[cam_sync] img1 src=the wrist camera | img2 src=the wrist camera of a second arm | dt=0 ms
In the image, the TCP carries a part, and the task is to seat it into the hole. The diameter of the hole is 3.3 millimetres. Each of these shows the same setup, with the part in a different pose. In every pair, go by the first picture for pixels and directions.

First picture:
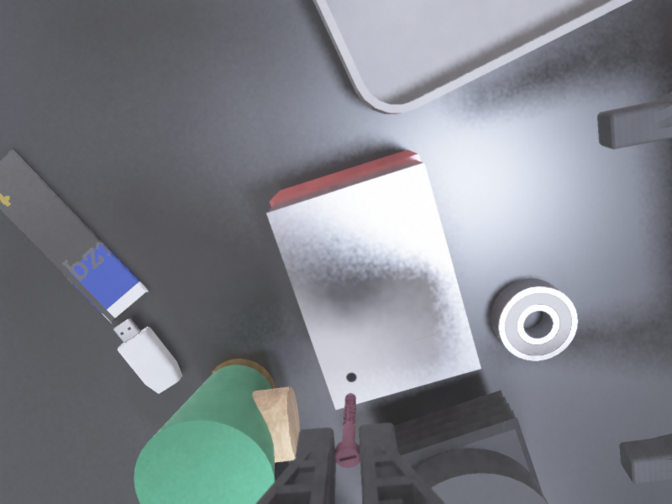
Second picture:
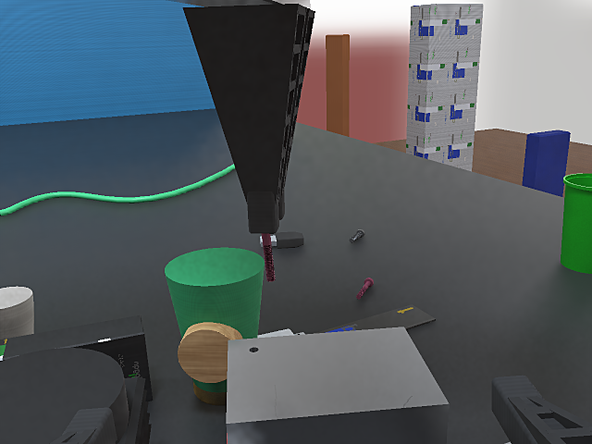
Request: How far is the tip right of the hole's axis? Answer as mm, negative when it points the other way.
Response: 0
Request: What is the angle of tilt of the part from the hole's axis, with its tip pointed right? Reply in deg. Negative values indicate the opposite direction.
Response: 2

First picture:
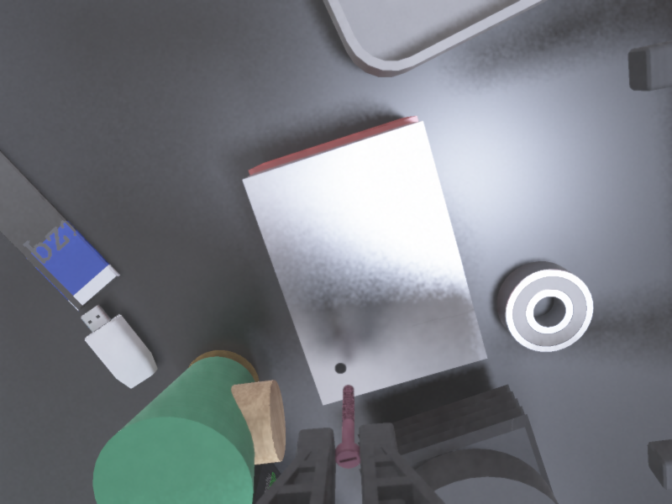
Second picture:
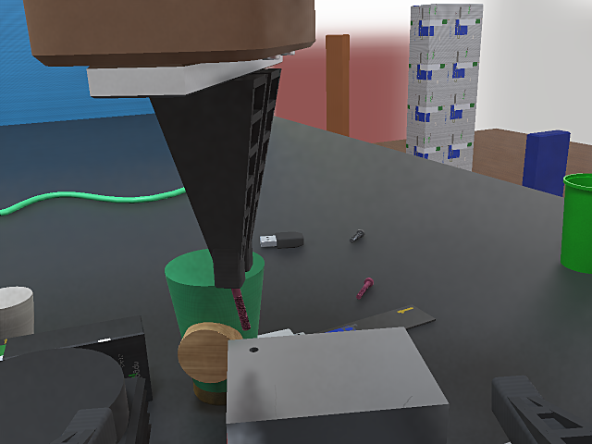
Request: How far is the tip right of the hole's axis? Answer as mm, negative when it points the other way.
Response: 2
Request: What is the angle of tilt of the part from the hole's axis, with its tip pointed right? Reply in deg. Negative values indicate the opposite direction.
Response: 0

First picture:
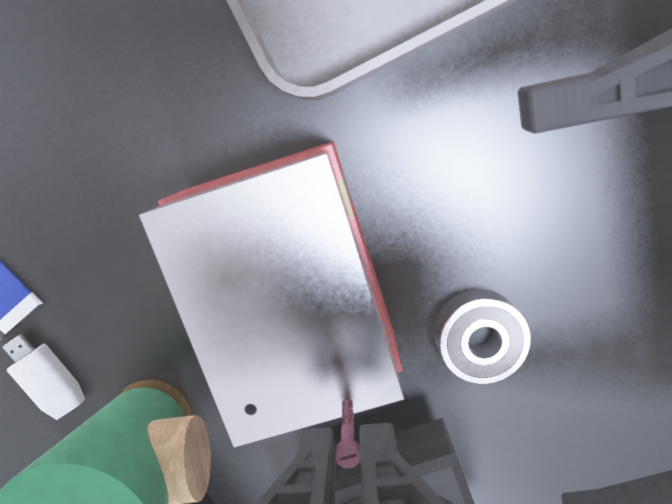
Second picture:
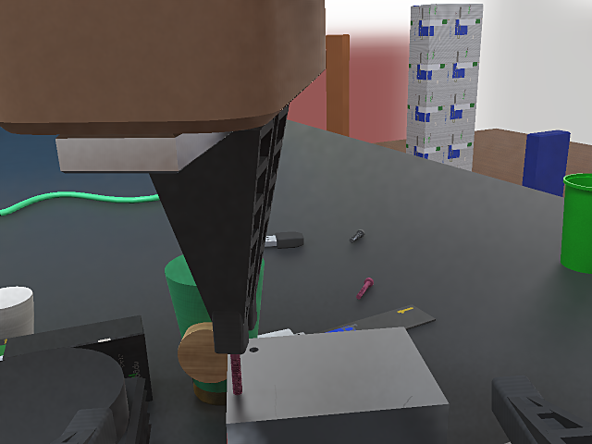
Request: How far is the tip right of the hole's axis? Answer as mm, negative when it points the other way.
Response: 24
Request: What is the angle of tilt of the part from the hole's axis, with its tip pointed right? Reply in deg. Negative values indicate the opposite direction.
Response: 0

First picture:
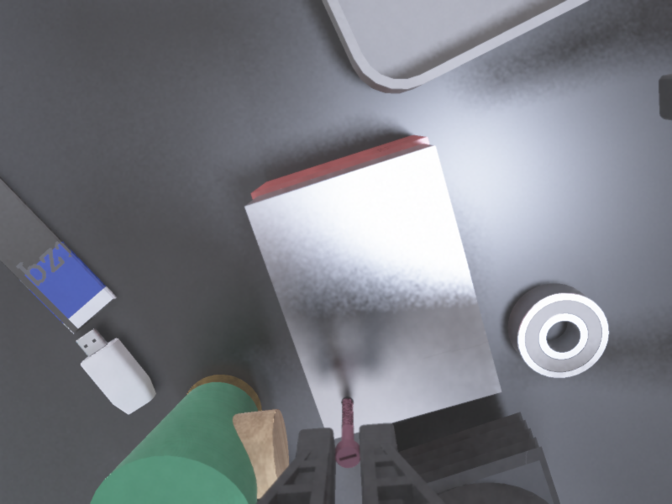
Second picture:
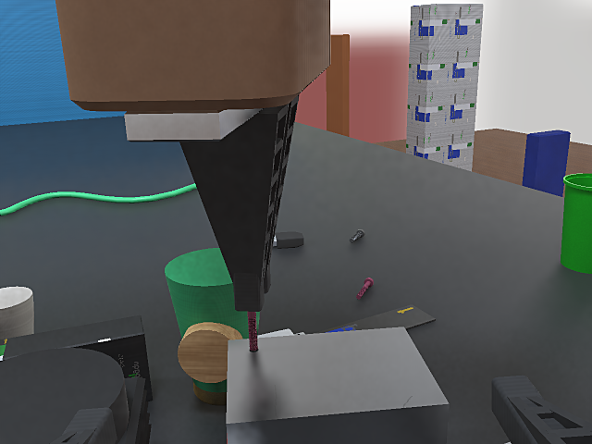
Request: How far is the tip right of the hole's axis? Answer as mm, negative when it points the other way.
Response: 0
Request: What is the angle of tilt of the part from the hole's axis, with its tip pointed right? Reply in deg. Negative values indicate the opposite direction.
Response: 0

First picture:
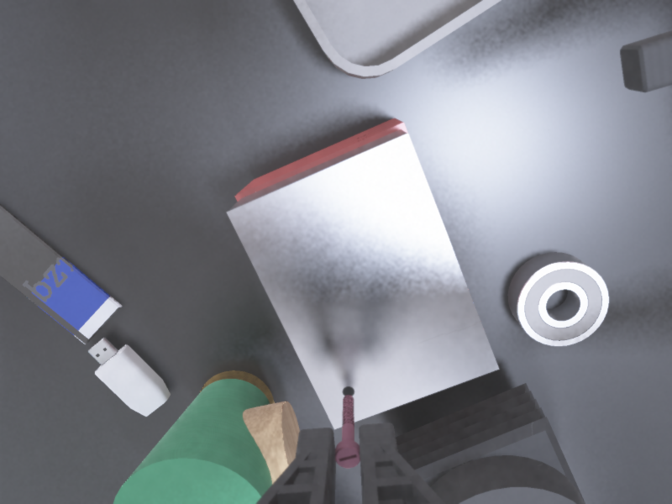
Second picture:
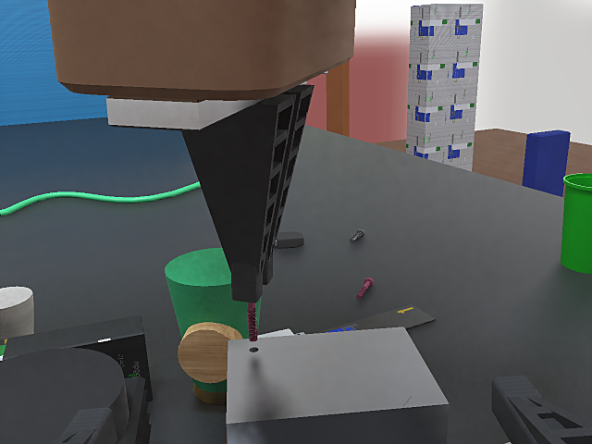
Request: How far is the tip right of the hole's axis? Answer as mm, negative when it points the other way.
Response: 0
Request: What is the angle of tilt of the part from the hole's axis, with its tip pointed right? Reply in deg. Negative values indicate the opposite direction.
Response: 0

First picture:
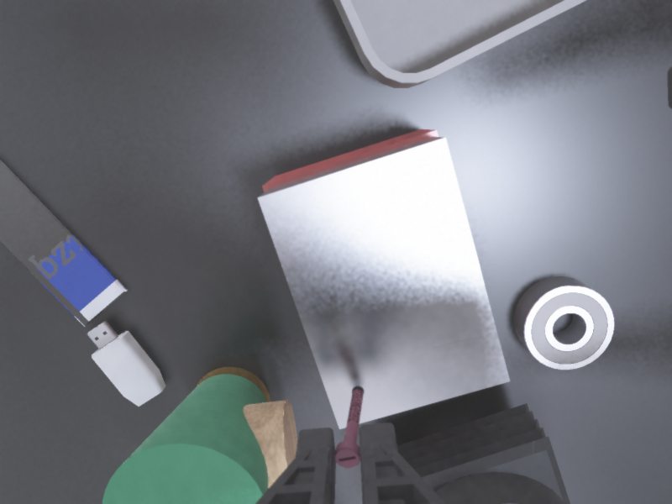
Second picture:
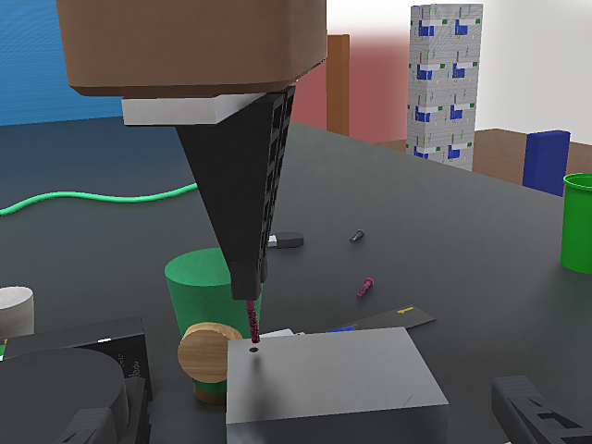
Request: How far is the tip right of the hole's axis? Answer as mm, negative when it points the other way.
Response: 0
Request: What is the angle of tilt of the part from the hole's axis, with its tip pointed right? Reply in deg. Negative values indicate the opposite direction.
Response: 7
